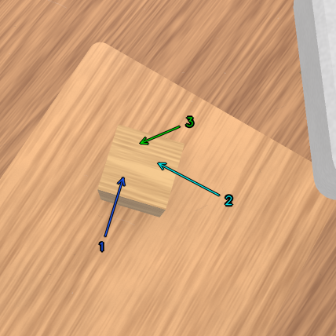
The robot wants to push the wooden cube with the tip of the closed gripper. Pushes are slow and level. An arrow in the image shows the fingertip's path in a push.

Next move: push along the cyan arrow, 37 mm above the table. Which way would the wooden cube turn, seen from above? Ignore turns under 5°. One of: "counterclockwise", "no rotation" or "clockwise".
counterclockwise
